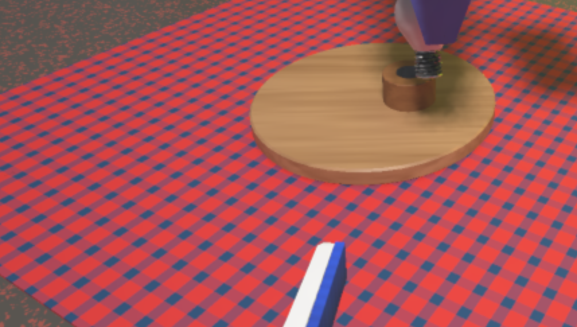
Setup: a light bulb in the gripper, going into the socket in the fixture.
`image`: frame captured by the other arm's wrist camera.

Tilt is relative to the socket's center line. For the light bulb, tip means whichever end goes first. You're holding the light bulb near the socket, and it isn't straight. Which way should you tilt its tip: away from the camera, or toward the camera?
away
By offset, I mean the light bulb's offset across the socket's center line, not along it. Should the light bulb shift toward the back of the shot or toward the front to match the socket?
Toward the back
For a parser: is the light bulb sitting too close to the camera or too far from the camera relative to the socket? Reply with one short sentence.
It is too close to the camera.
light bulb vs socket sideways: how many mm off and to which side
9.2 mm, right
